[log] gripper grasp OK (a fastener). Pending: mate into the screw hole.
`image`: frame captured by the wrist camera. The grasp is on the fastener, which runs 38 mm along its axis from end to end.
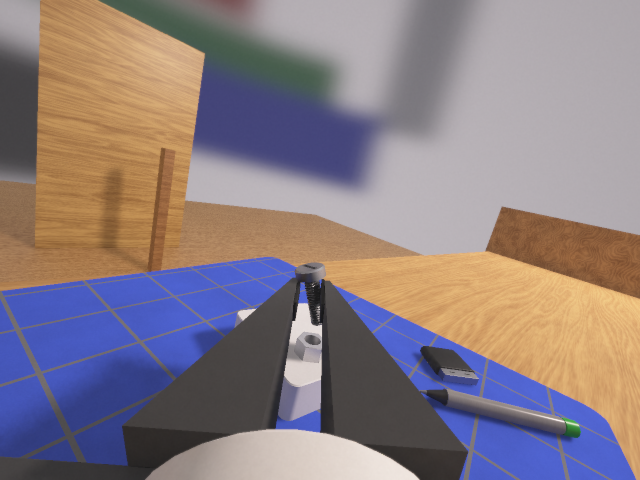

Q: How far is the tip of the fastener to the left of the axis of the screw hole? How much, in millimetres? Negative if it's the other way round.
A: -0.9
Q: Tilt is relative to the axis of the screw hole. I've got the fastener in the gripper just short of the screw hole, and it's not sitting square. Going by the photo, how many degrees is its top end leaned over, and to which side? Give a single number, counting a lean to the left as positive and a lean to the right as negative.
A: 22°
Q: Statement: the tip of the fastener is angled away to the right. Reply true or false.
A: true
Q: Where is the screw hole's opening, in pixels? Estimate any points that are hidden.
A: (312, 339)
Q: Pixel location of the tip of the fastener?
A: (318, 322)
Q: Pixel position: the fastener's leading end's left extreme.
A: (311, 322)
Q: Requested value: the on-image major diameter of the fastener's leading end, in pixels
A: 15 px
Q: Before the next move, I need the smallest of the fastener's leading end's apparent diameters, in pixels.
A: 7 px
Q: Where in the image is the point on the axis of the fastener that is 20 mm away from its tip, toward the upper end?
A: (313, 293)
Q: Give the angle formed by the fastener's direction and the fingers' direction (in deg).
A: 95 degrees
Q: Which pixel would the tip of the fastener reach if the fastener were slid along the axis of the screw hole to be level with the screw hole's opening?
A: (313, 340)
